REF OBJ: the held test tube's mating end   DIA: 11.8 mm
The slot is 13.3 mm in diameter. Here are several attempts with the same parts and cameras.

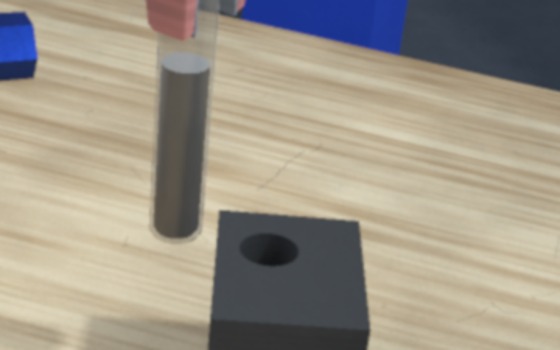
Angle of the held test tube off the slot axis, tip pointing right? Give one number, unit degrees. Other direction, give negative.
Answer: 0

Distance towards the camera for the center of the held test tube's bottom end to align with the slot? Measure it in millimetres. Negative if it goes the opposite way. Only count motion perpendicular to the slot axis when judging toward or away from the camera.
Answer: 4.2

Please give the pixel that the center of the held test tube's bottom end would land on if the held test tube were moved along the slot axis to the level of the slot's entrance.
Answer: [175, 231]

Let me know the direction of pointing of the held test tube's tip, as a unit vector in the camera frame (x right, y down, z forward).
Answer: [-0.13, 0.85, 0.52]

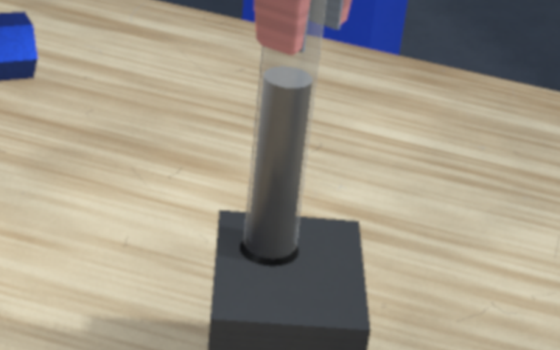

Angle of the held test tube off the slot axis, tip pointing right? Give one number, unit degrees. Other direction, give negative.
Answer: 0

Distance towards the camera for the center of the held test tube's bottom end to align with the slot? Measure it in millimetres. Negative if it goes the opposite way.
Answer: 0.0

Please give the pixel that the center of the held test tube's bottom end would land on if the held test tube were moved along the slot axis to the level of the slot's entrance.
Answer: [269, 249]

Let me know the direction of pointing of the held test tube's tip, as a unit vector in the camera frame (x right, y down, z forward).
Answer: [-0.13, 0.85, 0.52]
